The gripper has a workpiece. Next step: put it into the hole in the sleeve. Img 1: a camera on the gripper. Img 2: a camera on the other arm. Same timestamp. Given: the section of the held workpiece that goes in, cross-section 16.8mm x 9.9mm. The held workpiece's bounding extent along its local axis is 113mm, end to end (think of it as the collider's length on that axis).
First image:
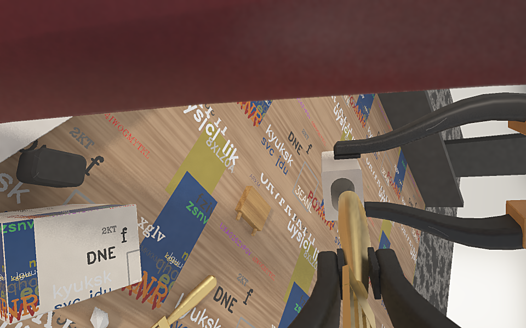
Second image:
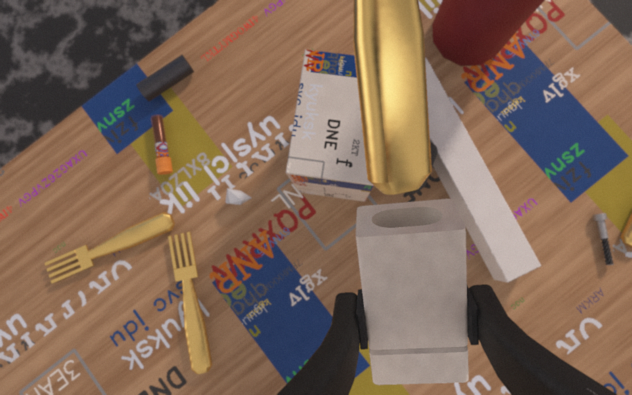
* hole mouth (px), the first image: (343, 195)
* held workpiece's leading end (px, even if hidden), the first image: (351, 203)
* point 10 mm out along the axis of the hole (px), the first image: (344, 202)
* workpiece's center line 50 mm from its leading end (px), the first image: (355, 251)
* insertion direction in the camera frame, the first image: [0.15, -0.25, 0.96]
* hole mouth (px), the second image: (406, 216)
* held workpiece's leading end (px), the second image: (400, 189)
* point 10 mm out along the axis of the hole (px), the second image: (404, 182)
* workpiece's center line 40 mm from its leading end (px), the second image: (387, 25)
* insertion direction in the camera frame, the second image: [0.14, 0.93, 0.35]
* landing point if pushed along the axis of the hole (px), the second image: (403, 222)
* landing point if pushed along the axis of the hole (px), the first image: (350, 197)
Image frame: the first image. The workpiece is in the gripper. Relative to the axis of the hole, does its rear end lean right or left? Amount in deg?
left, 3°
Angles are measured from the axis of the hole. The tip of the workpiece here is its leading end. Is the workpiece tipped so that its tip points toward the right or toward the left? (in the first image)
Its tip points toward the right.
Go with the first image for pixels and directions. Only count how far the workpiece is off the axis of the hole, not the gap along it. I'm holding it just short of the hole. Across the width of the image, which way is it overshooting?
To the right.
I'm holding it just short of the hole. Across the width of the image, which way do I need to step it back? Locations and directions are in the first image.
To the left.
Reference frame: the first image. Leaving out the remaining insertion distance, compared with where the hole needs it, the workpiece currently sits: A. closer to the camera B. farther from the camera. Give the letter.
B
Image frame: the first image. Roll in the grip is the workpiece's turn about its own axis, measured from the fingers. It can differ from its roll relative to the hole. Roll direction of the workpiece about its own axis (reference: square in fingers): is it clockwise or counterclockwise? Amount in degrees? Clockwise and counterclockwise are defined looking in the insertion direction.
counterclockwise, 20°
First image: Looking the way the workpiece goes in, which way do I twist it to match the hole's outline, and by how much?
Clockwise, 20°
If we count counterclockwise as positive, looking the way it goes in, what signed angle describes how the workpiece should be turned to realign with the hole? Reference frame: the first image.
-20°
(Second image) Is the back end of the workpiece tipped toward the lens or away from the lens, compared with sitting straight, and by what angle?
Away from the lens, 3°
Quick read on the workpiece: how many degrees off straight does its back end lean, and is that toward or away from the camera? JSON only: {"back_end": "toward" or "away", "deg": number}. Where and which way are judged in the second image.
{"back_end": "away", "deg": 3}
